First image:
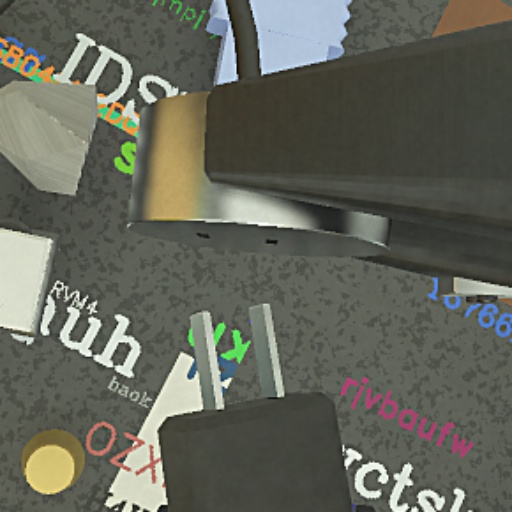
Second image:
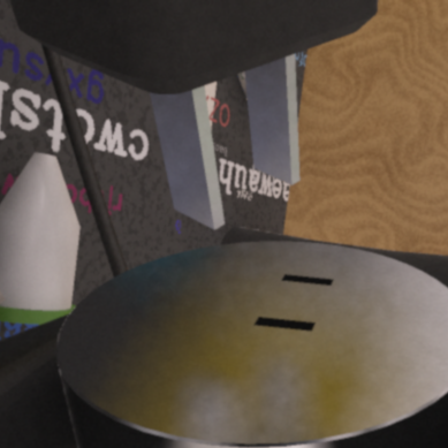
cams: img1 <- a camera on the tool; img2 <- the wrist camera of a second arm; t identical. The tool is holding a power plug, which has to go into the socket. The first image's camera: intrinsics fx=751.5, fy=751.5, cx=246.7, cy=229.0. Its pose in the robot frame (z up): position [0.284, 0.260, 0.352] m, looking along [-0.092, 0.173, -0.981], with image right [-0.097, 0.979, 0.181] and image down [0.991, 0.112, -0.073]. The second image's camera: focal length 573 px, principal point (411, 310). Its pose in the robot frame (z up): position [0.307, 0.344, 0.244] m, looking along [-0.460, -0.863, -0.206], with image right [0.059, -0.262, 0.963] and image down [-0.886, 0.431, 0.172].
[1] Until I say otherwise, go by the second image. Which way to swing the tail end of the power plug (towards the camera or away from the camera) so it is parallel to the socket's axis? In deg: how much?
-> away, 14°

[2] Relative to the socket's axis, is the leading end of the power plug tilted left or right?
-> right

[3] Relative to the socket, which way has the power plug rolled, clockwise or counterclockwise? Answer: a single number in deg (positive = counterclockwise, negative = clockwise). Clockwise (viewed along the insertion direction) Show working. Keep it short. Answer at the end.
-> Across its leading end, its midline runs from (194, 222) to (280, 174)
Matched to the socket, that would run from (221, 229) to (257, 168)
So it's rolled about 28° clockwise
So: -28

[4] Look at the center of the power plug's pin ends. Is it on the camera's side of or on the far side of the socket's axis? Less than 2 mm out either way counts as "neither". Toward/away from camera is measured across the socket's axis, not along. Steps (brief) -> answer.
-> The second image: leading end at (240, 196), socket at (297, 300)
The first image: leading end at (229, 309), socket at (237, 238)
Let g be the gap along the axis, d the offset away from the second image's camera, and s the offset to the right in the second image
s ≈ -6.5 mm
In the second image it looks 12.5 mm out along the axis: 0.89 g + 0.46 d + 0.02 s = 12.5
In the first image it looks -0.3 mm across the axis (right is positive): -0.95 d - 0.32 s = -0.3
Solving: g = 12.9 mm, d = 2.5 mm
So: far side

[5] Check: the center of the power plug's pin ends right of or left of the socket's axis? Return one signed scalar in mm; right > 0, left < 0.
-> -6.5

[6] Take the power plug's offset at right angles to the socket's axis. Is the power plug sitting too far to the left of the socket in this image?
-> Yes
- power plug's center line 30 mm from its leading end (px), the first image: (254, 468)
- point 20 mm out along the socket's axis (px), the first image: (227, 347)
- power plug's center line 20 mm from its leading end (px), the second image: (219, 17)
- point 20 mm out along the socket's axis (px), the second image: (296, 143)
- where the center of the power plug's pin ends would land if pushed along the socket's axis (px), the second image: (245, 292)
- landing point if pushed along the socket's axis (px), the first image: (235, 242)

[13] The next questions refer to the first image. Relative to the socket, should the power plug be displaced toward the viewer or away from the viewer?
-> Toward the viewer

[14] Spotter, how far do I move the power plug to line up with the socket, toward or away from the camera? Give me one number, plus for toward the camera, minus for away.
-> +7.0 mm

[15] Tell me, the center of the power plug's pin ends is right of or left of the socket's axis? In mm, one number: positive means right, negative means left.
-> -0.3
